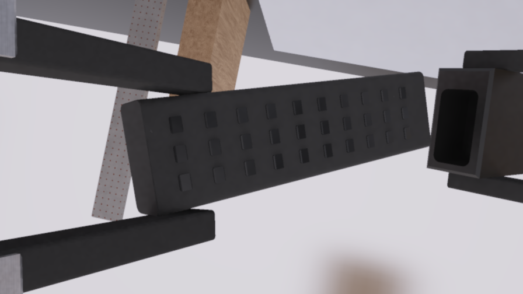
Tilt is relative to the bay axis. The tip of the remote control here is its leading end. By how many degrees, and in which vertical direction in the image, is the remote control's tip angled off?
8.3° up
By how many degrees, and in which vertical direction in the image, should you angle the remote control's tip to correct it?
8.3° down
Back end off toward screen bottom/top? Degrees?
Toward screen bottom, 8.3°
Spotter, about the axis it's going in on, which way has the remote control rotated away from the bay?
Counterclockwise
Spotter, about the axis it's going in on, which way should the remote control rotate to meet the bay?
Clockwise
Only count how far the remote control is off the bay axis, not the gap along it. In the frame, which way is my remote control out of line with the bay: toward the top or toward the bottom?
top
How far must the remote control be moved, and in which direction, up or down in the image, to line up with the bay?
6.9 mm down
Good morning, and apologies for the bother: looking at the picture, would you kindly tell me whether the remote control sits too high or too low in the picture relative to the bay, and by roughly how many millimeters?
Too high, by 6.9 mm
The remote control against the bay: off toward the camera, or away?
away
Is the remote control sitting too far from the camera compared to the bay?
Yes
